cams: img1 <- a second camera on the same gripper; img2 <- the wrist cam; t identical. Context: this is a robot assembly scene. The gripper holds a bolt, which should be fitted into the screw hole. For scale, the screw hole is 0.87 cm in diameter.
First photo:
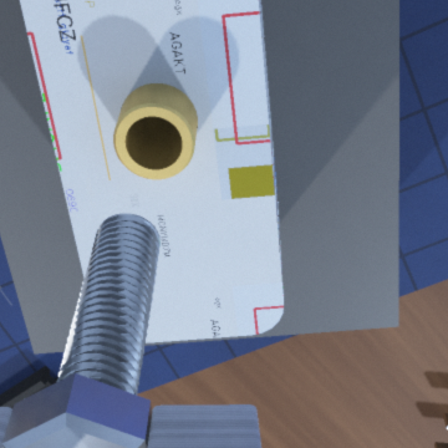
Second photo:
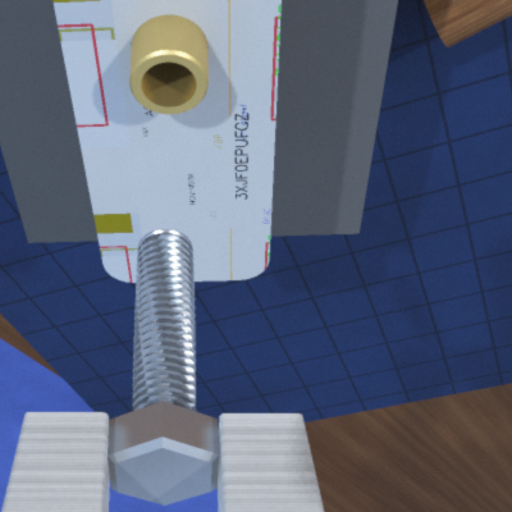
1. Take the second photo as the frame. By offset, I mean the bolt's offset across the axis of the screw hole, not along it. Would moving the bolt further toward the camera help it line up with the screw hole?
Yes

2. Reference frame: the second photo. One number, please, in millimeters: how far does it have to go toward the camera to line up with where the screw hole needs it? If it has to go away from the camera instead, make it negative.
+1.5 mm

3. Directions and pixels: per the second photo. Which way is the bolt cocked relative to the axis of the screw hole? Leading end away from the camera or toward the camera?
away

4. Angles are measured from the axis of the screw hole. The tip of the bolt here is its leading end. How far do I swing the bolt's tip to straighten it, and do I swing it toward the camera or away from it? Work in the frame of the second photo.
5°, toward the camera

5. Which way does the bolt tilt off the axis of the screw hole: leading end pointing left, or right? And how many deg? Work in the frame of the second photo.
left, 1°
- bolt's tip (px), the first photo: (128, 239)
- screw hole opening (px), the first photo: (153, 143)
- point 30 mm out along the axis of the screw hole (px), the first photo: (132, 240)
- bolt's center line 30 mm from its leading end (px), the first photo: (91, 417)
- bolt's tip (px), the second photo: (165, 248)
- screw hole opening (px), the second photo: (168, 85)
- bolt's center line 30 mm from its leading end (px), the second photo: (164, 425)
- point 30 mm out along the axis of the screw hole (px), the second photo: (165, 227)
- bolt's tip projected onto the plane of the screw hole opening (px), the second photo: (168, 93)
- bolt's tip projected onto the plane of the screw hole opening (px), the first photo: (152, 134)
